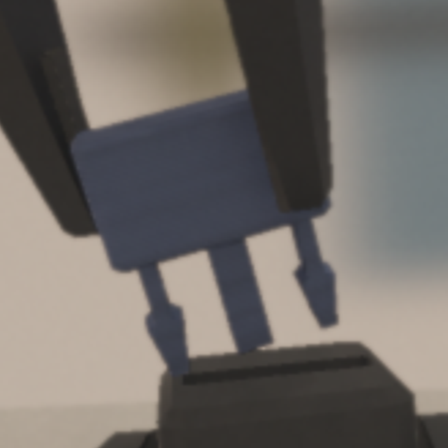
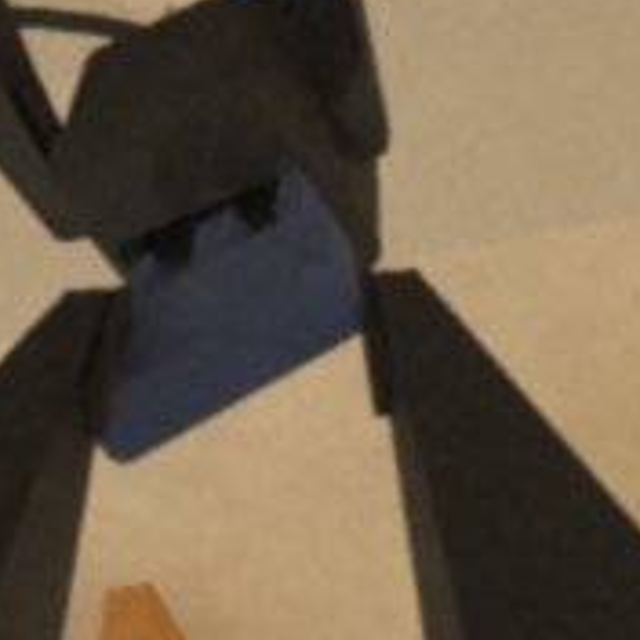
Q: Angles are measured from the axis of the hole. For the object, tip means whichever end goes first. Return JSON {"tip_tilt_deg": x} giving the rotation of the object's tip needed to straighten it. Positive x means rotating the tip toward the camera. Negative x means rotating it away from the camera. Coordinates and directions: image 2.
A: {"tip_tilt_deg": 18}
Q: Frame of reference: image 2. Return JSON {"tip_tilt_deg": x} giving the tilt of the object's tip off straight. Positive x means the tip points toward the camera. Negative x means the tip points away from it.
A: {"tip_tilt_deg": -18}
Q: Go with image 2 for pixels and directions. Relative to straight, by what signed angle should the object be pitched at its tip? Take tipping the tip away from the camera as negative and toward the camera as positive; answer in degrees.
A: +18°
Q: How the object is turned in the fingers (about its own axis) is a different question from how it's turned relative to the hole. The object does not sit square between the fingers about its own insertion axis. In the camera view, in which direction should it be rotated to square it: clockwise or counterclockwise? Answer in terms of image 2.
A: Clockwise
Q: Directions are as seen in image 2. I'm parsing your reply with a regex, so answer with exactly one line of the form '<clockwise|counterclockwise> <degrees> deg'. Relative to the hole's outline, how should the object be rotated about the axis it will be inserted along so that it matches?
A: clockwise 2 deg
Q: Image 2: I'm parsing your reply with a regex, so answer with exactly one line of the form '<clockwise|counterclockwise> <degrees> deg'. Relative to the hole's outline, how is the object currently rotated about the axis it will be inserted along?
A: counterclockwise 2 deg
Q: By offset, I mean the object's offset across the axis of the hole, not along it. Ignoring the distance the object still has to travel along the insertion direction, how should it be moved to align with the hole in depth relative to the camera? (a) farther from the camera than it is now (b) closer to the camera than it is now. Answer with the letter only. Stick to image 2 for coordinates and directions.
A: a
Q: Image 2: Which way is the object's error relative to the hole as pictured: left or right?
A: Right
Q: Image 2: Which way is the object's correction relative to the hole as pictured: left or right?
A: Left
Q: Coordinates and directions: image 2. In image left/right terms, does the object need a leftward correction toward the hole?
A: Yes
